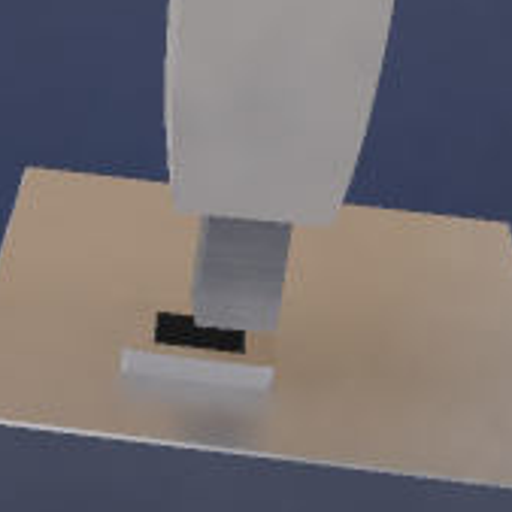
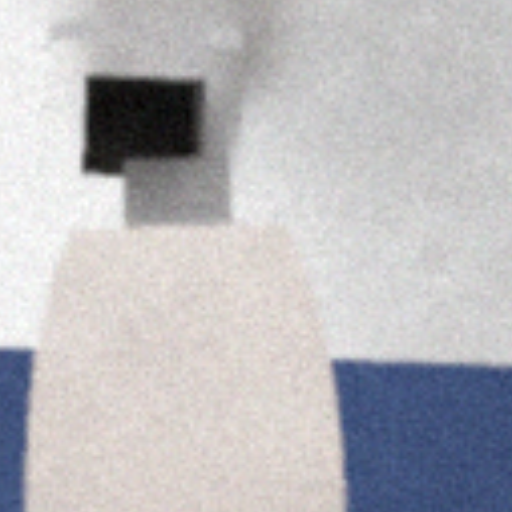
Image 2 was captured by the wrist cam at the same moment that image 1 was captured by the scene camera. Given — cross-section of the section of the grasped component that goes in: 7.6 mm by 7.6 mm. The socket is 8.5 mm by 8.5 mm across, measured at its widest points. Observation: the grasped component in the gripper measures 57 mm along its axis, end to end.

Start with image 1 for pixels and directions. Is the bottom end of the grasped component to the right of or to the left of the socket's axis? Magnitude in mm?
right, 3 mm
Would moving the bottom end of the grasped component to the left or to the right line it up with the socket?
left
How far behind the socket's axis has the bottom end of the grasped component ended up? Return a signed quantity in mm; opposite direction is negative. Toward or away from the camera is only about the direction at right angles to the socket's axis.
-4
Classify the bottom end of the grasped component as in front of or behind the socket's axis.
in front
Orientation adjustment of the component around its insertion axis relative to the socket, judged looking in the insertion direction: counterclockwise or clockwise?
clockwise
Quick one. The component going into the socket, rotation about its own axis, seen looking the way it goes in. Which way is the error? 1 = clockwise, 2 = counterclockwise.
2
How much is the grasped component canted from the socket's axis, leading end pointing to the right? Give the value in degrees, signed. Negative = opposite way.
0
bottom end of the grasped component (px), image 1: [232, 315]
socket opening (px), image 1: [200, 332]
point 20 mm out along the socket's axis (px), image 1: [227, 132]
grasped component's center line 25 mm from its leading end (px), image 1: [268, 57]
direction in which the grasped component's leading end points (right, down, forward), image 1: [-0.08, 0.92, 0.39]
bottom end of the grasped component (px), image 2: [177, 200]
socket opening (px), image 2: [142, 127]
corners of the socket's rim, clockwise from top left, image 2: [86, 76], [204, 80], [197, 178], [82, 174]
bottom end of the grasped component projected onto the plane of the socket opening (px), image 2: [176, 173]
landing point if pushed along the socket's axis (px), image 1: [227, 350]
